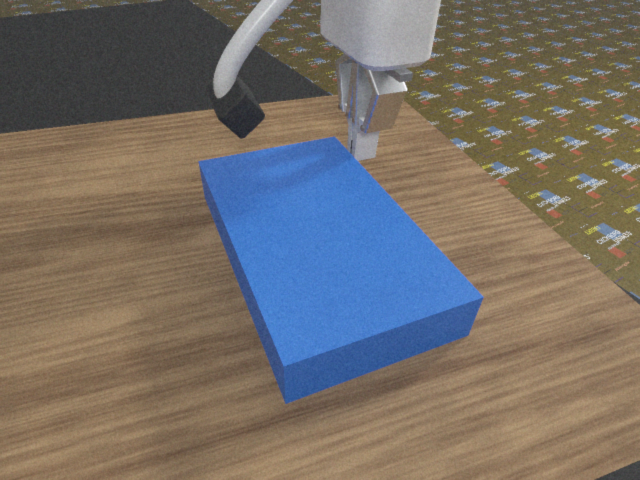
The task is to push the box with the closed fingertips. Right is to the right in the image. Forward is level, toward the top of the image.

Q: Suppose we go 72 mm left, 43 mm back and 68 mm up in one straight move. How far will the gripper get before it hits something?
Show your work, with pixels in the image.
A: Path of the gripper's tip: (361, 155) to (272, 100)
Height above the table: 12 mm to 79 mm
After 19 mm, a finger hits the box at (334, 136).
Answer: About 19 mm
